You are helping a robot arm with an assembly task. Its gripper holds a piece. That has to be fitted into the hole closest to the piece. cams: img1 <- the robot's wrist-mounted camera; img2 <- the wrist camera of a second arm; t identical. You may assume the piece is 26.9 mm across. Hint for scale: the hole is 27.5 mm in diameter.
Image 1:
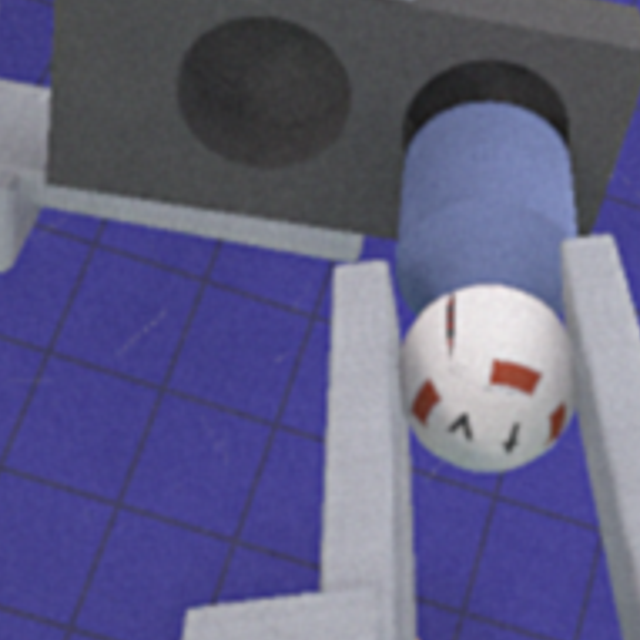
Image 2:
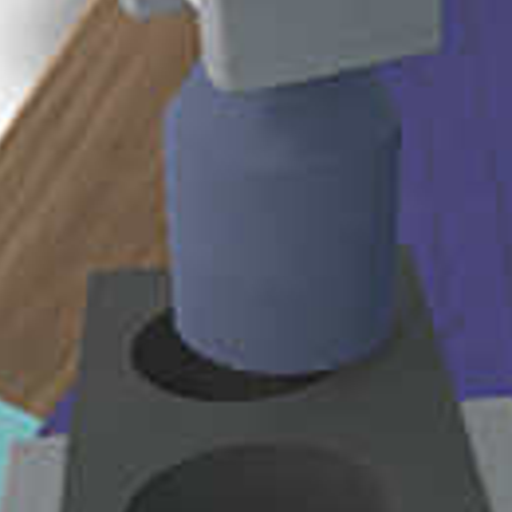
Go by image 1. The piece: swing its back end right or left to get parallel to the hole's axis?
Right
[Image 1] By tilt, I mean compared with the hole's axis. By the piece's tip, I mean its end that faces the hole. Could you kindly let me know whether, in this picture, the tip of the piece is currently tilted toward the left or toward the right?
The tip is tilted toward the right.
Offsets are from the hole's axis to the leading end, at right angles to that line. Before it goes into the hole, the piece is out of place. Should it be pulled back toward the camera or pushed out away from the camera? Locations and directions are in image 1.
Pulled back
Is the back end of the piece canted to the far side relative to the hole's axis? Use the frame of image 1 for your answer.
Yes
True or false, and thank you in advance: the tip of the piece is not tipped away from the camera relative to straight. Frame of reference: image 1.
True
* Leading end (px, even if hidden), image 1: (487, 171)
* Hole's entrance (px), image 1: (486, 134)
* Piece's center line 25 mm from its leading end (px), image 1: (487, 268)
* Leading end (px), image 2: (284, 316)
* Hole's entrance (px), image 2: (241, 342)
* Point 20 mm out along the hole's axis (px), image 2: (228, 192)
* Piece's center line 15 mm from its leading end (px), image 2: (283, 206)
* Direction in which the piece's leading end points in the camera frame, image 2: [0.02, 0.84, 0.54]
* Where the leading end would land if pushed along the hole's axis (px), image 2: (286, 333)
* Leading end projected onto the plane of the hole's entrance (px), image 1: (486, 164)
